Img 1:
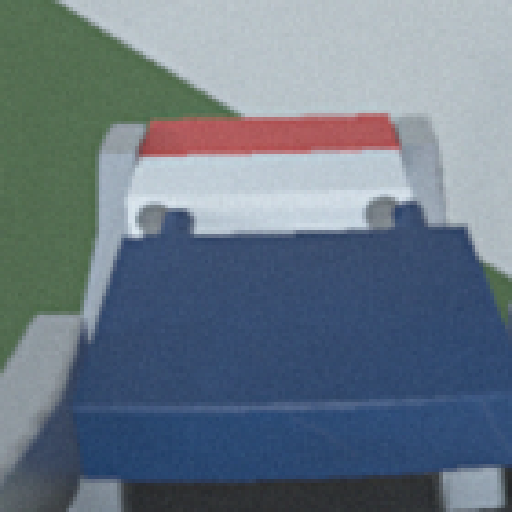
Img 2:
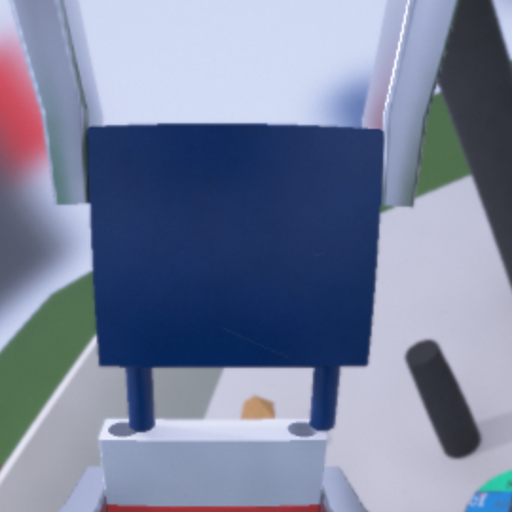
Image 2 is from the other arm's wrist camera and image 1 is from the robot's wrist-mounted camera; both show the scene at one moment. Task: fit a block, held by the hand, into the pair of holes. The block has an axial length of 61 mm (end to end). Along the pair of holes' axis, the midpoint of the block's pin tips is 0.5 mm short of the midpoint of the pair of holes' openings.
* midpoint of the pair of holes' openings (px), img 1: (269, 218)
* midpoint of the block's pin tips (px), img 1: (293, 218)
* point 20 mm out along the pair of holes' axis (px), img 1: (268, 276)
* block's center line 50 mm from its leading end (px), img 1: (299, 389)
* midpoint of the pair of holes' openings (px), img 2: (213, 430)
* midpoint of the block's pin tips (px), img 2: (232, 428)
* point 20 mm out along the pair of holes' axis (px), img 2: (213, 341)
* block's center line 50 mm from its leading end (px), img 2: (235, 186)
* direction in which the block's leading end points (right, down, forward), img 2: [0.00, 0.95, 0.31]
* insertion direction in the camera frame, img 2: [0.00, 0.95, 0.32]
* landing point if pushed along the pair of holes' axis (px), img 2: (232, 429)
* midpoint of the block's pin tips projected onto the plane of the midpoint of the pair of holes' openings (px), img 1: (293, 216)

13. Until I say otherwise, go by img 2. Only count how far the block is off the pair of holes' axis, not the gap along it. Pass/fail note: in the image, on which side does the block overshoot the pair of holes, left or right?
Right

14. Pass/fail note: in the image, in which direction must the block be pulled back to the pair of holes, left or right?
Left
